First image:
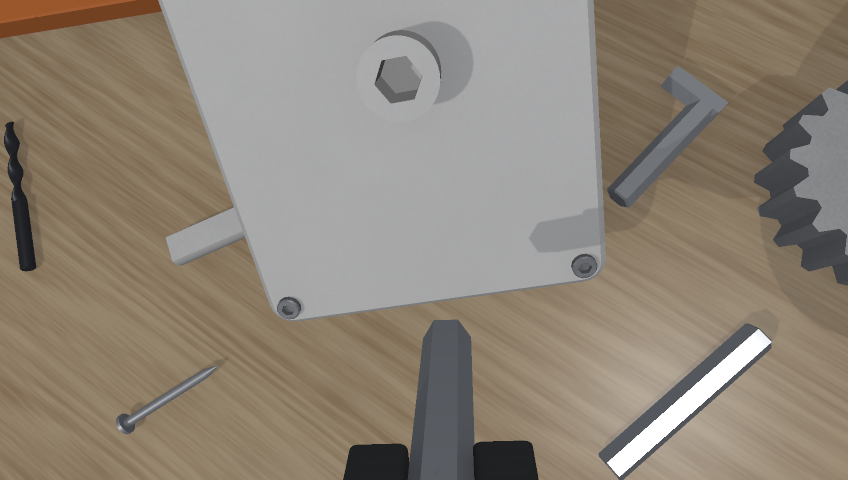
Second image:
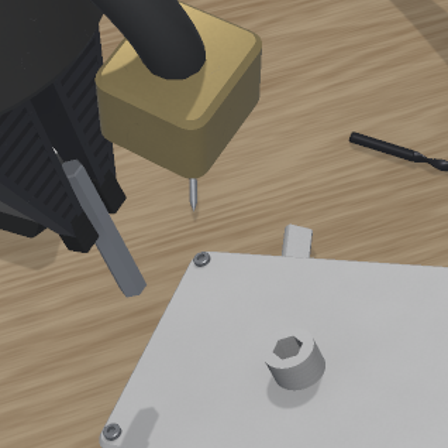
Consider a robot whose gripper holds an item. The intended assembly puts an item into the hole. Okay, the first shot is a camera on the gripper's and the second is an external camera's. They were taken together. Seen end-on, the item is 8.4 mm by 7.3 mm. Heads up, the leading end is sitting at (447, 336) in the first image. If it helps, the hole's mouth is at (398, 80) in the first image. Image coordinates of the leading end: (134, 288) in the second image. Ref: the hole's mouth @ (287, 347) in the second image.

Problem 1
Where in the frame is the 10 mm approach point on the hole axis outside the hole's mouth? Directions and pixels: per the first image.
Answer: (393, 90)

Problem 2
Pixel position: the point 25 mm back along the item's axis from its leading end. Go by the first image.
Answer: (442, 440)

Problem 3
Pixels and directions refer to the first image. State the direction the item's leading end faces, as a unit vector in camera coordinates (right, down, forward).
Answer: [0.05, -0.41, 0.91]

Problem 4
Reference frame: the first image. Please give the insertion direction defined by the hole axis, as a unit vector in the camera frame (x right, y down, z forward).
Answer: [0.03, -0.44, 0.90]

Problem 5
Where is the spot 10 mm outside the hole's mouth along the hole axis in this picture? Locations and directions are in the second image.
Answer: (275, 325)

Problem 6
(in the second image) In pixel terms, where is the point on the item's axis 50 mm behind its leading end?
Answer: (70, 171)

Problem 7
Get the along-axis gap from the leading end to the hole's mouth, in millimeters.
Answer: 24.0 mm

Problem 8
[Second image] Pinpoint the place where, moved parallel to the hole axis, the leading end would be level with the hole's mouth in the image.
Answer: (165, 339)

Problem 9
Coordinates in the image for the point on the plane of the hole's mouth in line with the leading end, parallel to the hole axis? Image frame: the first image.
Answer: (447, 270)

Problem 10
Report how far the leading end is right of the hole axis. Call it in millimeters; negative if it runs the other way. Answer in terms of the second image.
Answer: -30.2

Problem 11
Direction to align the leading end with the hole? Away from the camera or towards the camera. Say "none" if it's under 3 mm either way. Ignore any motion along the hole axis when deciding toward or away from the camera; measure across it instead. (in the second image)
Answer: towards

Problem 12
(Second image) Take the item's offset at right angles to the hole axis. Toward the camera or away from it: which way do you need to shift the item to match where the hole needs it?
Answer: Toward

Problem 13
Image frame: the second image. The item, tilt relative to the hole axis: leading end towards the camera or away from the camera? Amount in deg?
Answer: away, 1 degree

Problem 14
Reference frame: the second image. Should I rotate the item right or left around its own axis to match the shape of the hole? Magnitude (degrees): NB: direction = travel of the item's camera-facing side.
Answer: right, 7 degrees

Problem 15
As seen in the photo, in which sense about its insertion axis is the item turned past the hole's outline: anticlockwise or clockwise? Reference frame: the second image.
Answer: clockwise

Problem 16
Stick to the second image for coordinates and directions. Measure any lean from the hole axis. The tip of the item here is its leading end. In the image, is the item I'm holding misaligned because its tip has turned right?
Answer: No

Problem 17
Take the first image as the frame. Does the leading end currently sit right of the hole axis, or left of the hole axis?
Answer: right
